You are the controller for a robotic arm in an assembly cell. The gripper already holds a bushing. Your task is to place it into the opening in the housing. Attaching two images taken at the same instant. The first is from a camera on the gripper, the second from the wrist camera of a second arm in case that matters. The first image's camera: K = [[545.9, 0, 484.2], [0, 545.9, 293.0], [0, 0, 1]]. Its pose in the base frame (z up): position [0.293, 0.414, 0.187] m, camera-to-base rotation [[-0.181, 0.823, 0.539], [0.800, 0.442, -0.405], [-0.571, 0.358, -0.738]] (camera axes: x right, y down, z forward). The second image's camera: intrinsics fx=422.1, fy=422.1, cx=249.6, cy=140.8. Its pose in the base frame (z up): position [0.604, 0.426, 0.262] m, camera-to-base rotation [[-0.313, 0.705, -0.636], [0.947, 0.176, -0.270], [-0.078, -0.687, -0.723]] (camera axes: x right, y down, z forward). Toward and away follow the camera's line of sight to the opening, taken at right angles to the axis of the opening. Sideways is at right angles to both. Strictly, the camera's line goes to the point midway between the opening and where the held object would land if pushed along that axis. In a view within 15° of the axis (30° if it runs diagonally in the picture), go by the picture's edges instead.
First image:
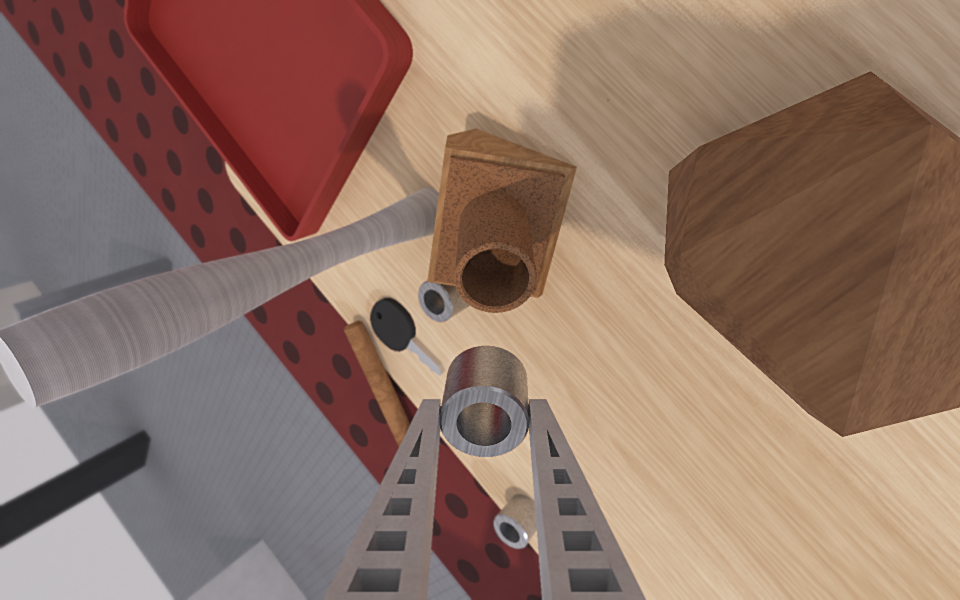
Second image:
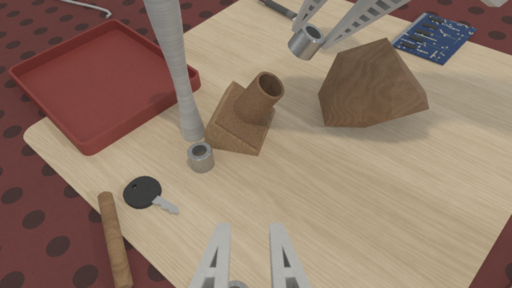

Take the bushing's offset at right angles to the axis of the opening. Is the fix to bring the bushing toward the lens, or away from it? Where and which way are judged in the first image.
Toward the lens, 2.2 mm.
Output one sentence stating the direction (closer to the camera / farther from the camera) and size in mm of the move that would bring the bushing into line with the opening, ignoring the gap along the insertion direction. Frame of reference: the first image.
Move it 2.2 mm closer to the camera.
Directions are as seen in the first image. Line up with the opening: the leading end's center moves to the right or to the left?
Right
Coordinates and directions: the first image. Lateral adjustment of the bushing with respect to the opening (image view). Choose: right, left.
Right
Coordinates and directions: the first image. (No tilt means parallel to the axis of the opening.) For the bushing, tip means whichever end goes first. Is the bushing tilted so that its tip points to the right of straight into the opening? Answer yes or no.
yes
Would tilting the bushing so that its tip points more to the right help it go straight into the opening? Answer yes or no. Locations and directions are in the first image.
no
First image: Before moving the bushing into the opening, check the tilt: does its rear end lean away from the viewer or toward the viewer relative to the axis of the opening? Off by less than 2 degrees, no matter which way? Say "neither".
Toward
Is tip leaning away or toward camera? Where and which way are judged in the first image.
away
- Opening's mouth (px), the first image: x=495, y=279
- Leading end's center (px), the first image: x=487, y=379
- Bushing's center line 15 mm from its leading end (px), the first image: x=484, y=422
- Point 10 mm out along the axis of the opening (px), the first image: x=496, y=298
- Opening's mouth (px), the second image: x=270, y=84
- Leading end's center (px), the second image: x=299, y=50
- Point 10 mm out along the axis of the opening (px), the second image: x=278, y=76
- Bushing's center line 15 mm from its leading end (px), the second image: x=312, y=33
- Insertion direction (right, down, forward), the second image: [-0.49, 0.46, 0.74]
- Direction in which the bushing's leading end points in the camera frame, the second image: [-0.46, 0.56, 0.68]
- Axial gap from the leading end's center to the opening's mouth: 40.8 mm
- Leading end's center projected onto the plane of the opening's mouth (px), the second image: x=267, y=85
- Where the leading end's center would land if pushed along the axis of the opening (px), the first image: x=486, y=286
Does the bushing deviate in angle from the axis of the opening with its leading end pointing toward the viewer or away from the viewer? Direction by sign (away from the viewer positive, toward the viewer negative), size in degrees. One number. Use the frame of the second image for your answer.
-5
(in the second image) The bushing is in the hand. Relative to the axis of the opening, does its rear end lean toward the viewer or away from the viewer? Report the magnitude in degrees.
Away, 5 degrees
